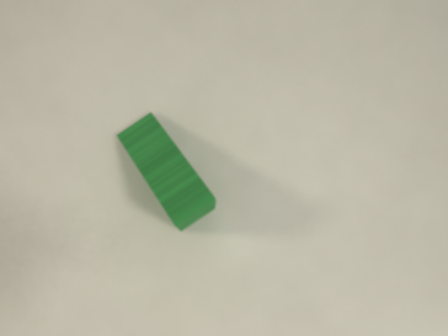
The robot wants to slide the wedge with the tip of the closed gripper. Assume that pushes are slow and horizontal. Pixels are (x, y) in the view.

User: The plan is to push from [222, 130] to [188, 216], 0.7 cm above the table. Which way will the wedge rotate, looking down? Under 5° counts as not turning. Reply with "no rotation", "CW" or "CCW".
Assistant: CW
